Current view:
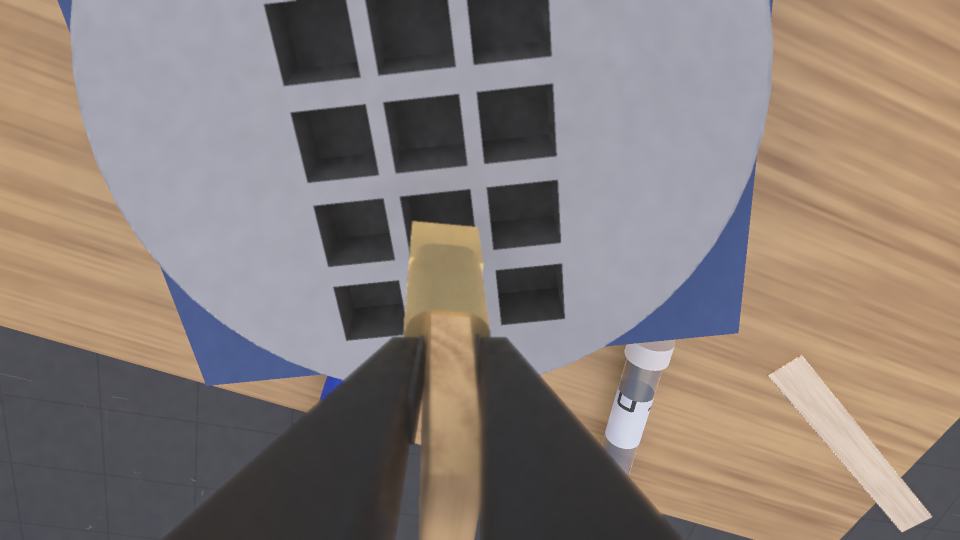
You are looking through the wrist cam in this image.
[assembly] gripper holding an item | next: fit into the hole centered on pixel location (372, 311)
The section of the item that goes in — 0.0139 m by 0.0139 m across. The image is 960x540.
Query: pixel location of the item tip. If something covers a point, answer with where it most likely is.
[442, 252]

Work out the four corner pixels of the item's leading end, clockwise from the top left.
[414, 221], [476, 227], [468, 281], [409, 276]

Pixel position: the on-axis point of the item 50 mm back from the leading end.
[446, 395]

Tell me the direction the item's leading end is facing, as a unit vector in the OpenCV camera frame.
[-0.06, -0.45, 0.89]

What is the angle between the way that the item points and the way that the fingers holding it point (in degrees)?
9°

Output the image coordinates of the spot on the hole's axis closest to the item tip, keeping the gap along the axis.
[367, 333]

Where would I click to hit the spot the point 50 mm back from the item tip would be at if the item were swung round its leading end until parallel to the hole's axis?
[435, 407]

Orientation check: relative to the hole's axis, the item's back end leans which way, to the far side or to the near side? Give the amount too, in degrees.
Near side, 3°

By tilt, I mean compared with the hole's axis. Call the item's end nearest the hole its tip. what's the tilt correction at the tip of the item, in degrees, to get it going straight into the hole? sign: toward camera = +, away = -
+3°

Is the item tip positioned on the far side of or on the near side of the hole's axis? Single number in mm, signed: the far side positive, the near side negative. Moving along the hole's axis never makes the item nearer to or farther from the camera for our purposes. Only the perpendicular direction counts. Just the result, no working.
-23.6

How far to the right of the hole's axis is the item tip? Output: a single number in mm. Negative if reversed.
14.0

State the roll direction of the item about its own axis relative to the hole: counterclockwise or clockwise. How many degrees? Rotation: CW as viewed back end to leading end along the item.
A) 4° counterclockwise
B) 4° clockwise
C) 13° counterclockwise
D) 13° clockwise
D

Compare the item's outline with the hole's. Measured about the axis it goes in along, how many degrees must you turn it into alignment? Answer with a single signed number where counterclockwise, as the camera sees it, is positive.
+13 degrees

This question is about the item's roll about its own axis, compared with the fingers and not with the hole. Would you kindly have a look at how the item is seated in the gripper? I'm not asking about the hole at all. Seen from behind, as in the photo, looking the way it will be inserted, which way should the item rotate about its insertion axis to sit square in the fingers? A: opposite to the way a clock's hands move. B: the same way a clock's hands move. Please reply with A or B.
A

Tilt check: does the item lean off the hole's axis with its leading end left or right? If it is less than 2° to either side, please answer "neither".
neither
